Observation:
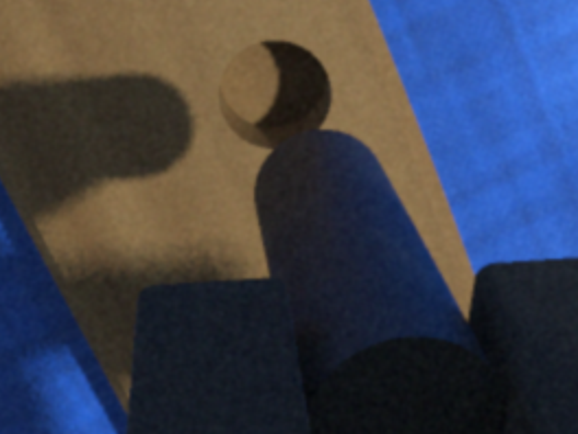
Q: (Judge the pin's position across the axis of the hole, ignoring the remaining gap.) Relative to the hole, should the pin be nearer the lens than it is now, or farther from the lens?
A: Nearer
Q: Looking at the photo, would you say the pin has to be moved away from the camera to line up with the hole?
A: No
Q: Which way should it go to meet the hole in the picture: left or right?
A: Left
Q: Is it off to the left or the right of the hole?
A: right
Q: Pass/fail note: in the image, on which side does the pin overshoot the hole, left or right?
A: Right
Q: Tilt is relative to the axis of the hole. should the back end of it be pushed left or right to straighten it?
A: left
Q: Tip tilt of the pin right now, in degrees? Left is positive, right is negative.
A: +3°
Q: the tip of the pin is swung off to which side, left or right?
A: left
